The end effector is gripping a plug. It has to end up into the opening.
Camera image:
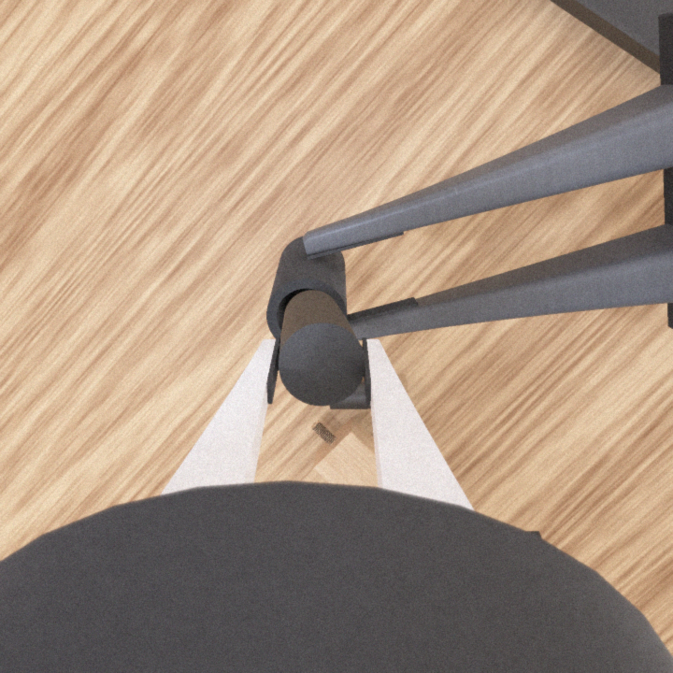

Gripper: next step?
Tilt the plug's rear end 4 degrees left and 10 degrees away from the camera, pivoting on its leading end. Move the plug 1.4 mm left and 5.4 mm away from the camera. Then push it straight in.
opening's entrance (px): x=306, y=316
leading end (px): x=312, y=317
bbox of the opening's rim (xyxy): [276, 288, 336, 344]
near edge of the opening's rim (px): x=309, y=288
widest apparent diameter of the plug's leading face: 56 px
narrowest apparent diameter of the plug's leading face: 54 px
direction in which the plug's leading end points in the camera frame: [-0.08, -0.26, 0.96]
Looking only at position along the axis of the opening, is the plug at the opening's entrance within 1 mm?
no
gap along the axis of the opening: 13.1 mm
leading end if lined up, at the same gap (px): x=304, y=338
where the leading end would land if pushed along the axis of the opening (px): x=314, y=297
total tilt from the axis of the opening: 10 degrees
